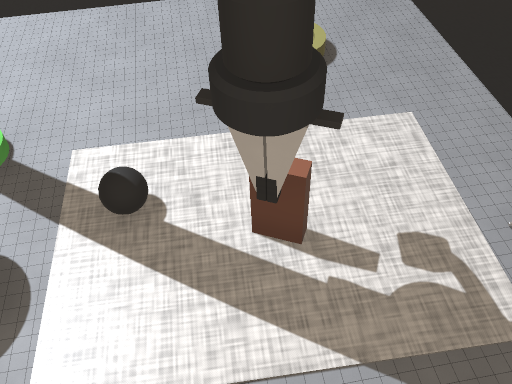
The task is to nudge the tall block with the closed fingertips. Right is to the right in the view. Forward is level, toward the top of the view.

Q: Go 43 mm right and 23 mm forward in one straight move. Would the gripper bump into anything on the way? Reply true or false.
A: true
